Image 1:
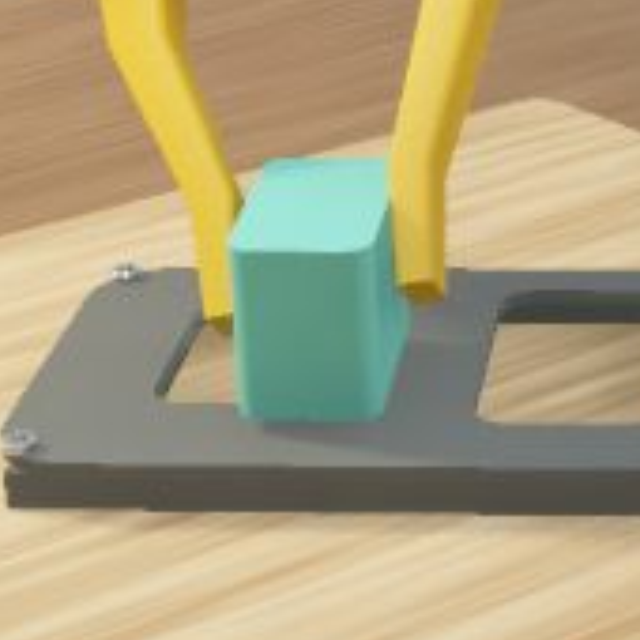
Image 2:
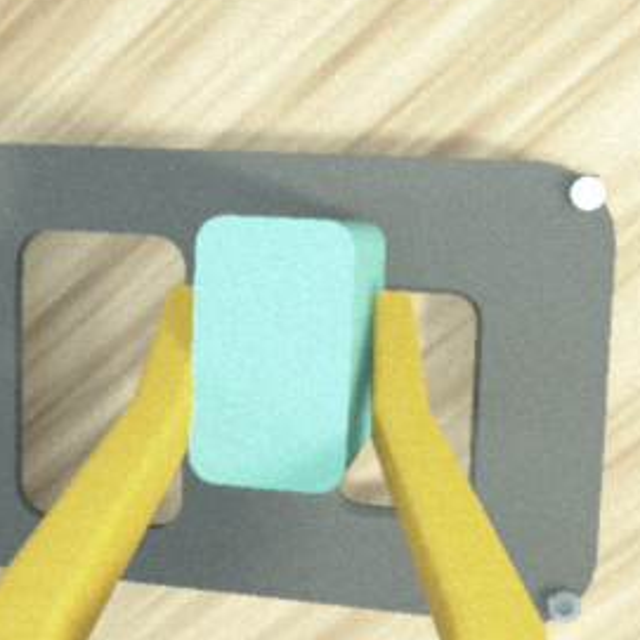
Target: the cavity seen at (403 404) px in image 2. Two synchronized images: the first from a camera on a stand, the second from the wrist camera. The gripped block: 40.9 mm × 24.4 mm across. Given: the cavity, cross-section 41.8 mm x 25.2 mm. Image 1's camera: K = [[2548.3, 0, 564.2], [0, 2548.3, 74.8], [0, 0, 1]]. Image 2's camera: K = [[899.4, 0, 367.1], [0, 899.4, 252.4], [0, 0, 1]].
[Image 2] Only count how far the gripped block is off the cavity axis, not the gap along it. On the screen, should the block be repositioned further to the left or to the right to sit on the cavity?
It should be repositioned further to the right.
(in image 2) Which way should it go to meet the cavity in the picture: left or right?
Right
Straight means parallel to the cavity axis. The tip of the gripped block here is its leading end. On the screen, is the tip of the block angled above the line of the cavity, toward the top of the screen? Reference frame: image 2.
No
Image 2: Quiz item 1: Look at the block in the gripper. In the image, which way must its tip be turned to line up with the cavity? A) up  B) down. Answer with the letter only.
A
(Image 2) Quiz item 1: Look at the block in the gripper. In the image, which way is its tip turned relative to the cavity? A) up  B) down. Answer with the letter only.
B
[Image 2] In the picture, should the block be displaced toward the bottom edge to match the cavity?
Yes
